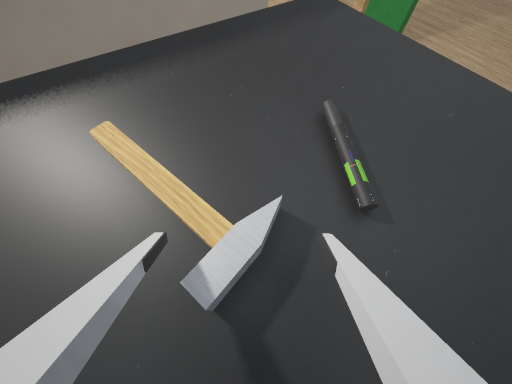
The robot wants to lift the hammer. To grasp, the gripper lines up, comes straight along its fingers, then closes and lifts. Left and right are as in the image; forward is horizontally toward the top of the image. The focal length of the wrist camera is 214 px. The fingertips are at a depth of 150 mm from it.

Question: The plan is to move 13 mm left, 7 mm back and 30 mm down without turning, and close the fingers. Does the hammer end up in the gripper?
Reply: Yes.

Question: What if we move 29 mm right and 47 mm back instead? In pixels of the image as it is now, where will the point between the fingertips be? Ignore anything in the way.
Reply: (289, 314)

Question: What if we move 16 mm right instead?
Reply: (266, 237)
